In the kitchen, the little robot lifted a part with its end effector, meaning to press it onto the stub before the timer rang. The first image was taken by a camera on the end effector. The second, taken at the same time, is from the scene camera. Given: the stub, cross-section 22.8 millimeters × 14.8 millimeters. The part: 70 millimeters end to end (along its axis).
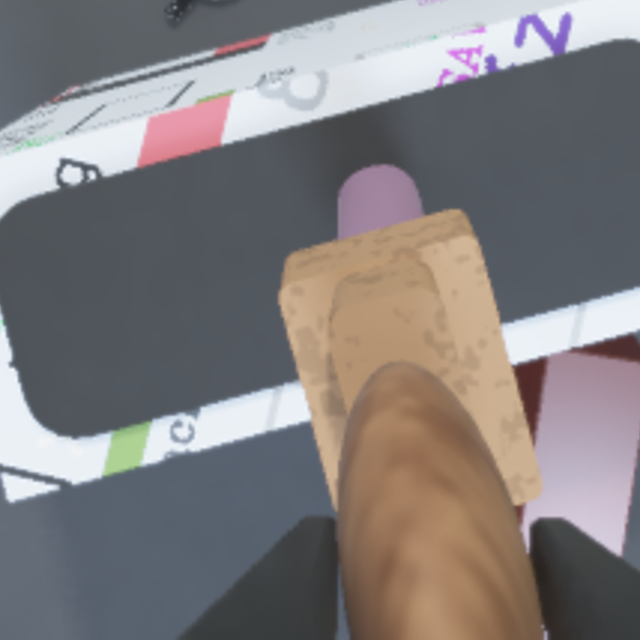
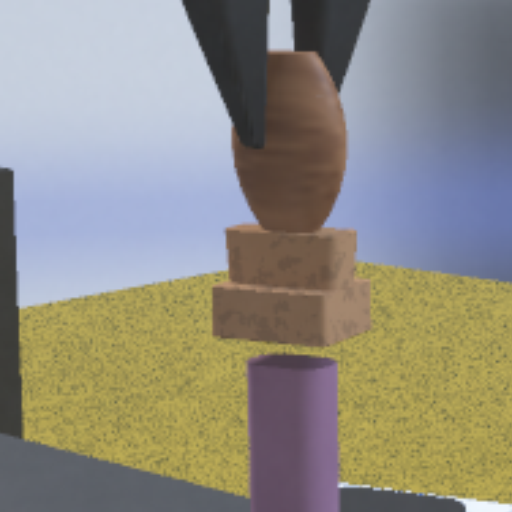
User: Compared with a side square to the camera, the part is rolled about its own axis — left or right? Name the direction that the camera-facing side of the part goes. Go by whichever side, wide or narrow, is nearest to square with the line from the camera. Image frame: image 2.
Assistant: left

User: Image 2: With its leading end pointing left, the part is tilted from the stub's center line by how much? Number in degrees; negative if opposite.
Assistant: 0

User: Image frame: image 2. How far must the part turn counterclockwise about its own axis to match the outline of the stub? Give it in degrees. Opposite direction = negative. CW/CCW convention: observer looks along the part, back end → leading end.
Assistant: 0

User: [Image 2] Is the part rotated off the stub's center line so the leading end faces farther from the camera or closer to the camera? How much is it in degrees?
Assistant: 0°

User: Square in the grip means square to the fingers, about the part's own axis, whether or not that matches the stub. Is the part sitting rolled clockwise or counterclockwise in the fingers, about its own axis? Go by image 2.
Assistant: counterclockwise
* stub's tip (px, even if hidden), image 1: [399, 328]
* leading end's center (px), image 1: [405, 350]
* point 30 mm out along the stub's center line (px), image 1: [413, 430]
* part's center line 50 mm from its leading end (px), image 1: [439, 583]
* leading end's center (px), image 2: [292, 333]
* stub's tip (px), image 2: [291, 361]
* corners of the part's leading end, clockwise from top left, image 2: [210, 337], [262, 318], [373, 329], [325, 348]
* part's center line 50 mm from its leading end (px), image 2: [288, 133]
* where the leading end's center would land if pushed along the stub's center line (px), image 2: [293, 361]
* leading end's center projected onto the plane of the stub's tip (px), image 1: [402, 329]
